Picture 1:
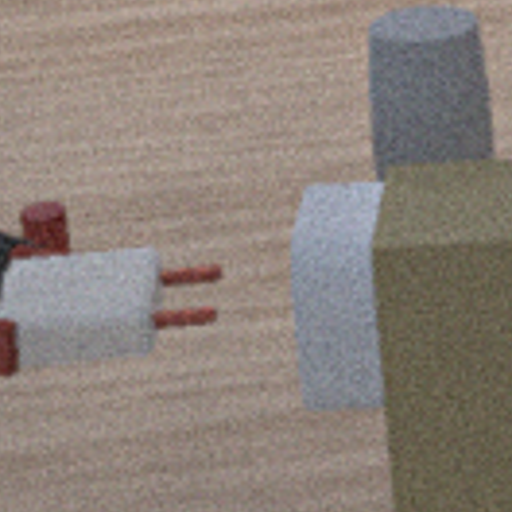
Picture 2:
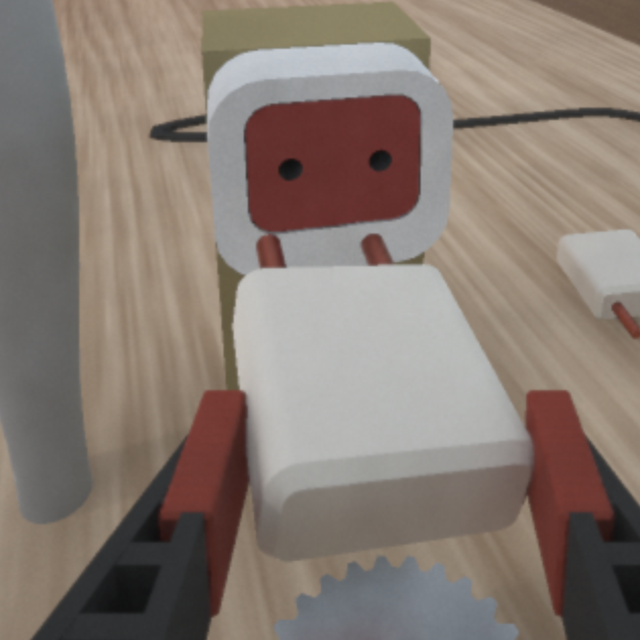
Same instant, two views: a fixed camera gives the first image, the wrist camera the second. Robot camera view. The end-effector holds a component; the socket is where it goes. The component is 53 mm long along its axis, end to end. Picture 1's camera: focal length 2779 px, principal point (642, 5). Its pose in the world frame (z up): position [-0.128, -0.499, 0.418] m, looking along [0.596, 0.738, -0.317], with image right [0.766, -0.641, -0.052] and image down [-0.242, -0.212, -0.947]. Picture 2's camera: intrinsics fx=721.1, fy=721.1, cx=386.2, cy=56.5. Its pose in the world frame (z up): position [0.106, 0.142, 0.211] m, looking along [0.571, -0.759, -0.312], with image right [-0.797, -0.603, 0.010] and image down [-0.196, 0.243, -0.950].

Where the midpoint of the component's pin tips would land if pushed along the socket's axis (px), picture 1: (310, 288)
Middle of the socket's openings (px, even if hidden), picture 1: (306, 286)
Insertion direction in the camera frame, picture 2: [-0.23, -0.31, 0.92]
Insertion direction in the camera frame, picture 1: [1.00, -0.05, -0.01]
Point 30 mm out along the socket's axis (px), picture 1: (183, 293)
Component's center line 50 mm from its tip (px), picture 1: (16, 314)
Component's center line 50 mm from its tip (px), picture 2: (400, 486)
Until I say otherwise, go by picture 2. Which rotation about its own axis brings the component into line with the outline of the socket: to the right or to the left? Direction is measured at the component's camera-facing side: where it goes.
Left
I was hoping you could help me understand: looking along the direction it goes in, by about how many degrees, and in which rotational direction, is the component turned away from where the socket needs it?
9° clockwise
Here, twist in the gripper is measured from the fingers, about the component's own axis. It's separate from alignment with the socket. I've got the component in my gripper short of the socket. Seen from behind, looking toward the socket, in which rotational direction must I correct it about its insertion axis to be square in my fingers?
Counter-clockwise
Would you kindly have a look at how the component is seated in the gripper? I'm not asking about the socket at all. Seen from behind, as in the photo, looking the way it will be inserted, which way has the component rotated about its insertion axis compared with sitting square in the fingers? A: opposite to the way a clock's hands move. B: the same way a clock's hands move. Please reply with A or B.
B
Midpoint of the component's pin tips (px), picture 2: (320, 242)
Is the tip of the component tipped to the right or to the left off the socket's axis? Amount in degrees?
Left, 2°
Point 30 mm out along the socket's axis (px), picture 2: (365, 243)
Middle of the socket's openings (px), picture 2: (336, 165)
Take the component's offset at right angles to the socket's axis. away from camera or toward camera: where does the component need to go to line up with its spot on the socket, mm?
toward camera, 1.7 mm
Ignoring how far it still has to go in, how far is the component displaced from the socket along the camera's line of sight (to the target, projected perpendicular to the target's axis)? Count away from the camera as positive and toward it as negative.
+1.7 mm
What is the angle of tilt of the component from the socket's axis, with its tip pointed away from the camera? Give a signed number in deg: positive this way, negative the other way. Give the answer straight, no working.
-3
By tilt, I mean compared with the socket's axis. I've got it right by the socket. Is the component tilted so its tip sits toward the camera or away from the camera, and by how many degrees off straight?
Tip toward the camera, 3°
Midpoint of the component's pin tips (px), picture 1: (218, 293)
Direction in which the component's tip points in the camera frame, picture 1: [0.99, -0.10, 0.01]
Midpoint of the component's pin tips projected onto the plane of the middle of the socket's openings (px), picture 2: (304, 183)
